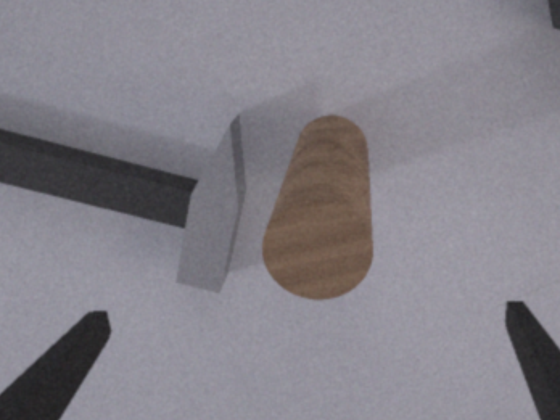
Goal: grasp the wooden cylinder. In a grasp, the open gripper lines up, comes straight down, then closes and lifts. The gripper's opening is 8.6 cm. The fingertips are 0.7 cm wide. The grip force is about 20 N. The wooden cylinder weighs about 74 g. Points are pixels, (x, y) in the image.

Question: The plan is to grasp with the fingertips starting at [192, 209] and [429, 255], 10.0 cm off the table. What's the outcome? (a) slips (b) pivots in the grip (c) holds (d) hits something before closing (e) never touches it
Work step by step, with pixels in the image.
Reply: Way in: clear.
The fingers overlap it by 1.7 cm from their tips.
Width at the pads: 3.6 cm
Once gripped, the pads press on it head-on.
Weight: about 74 g
Center of mass: [326, 190], 0.2 cm horizontally from the middle of where it's gripped
The pads can hold that.
Answer: c
